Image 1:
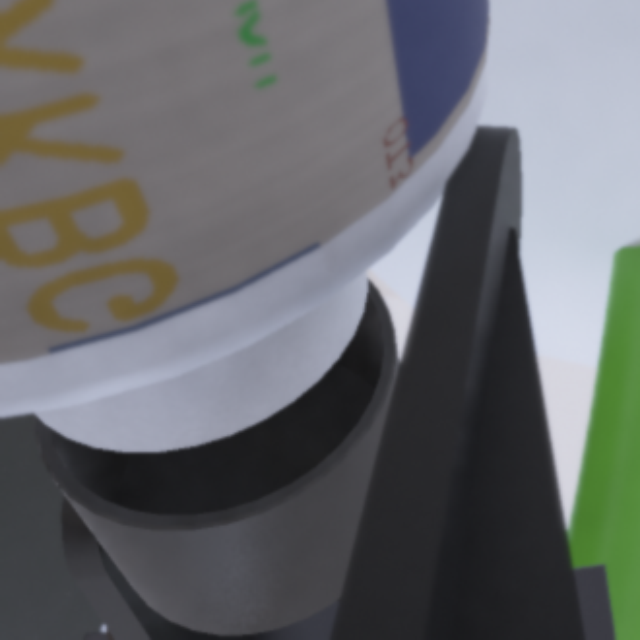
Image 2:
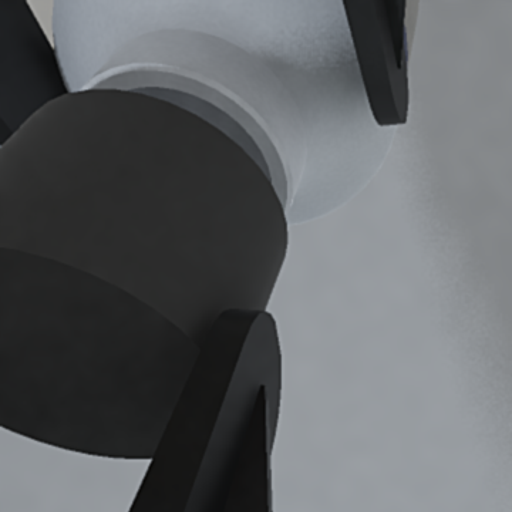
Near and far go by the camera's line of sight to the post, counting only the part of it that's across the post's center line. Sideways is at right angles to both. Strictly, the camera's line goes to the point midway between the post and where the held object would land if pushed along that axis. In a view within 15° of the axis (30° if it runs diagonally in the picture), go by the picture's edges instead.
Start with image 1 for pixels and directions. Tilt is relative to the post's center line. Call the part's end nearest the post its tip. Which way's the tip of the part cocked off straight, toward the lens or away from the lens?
Toward
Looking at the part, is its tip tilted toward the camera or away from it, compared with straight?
toward
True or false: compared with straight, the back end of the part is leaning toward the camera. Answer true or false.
false
